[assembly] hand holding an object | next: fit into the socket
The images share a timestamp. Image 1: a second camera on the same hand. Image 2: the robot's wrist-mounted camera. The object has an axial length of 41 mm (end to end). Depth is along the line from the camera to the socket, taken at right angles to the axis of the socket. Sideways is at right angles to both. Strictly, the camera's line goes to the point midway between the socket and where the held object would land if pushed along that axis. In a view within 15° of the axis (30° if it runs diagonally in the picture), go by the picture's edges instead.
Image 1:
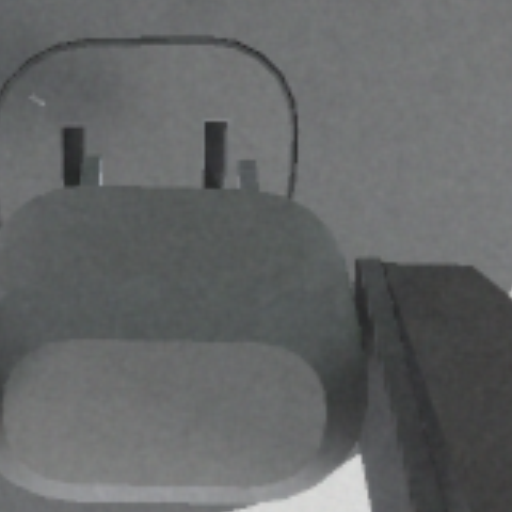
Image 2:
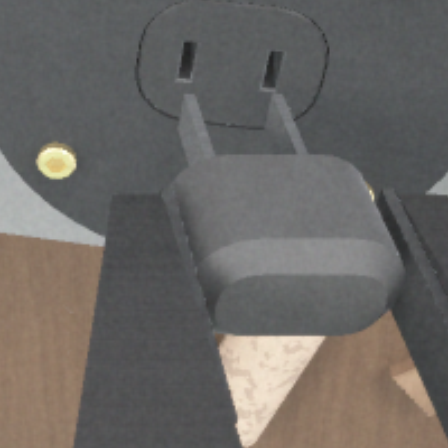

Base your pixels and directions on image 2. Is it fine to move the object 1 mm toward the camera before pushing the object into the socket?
Not yet. Tilt the object's back end 12° left, pivoting on its leading end. Then make that move, and slide it straight in.
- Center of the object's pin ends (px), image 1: (169, 192)
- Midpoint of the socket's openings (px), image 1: (146, 161)
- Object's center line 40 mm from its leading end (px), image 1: (165, 410)
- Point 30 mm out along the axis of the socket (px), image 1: (221, 294)
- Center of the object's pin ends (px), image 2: (229, 110)
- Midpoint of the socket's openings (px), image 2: (229, 66)
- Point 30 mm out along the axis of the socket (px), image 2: (231, 189)
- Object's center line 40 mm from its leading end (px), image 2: (299, 302)
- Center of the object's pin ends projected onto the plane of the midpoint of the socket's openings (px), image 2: (228, 71)
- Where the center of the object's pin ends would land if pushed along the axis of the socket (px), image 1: (146, 151)
